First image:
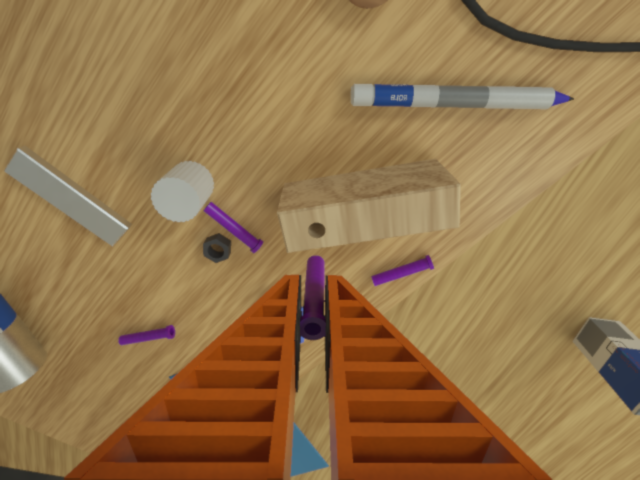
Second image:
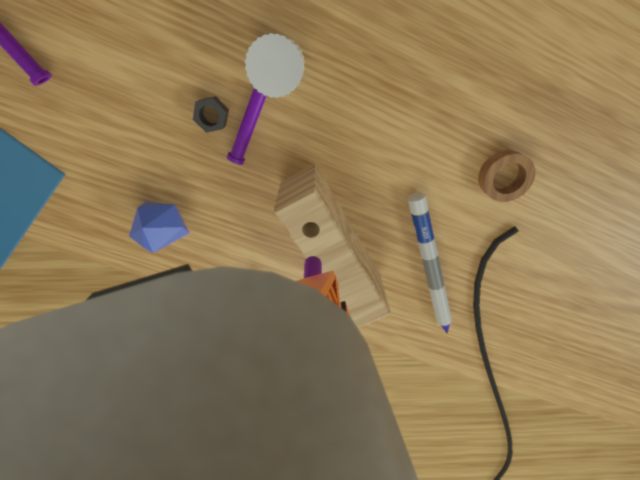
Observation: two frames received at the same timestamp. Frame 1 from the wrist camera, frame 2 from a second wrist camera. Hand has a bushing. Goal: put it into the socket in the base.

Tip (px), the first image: (315, 262)
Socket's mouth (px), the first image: (316, 230)
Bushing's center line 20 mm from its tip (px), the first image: (314, 299)
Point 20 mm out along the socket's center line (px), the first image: (316, 256)
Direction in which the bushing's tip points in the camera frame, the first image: [0.01, -0.48, 0.88]
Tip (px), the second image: (313, 263)
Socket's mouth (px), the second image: (310, 229)
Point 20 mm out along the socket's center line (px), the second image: (310, 255)
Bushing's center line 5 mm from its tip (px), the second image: (312, 271)
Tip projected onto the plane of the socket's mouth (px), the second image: (313, 228)
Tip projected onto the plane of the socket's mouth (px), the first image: (316, 227)
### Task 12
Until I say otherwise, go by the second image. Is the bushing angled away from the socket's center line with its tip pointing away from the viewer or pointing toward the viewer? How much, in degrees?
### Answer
0.7° away
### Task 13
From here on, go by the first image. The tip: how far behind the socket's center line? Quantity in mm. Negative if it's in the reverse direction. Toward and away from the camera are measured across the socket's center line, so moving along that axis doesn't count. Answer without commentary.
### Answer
-1.2
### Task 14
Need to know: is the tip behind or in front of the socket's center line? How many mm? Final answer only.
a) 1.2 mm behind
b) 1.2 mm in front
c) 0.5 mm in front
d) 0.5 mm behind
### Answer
b
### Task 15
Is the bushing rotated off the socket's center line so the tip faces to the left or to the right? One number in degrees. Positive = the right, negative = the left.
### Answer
0.6
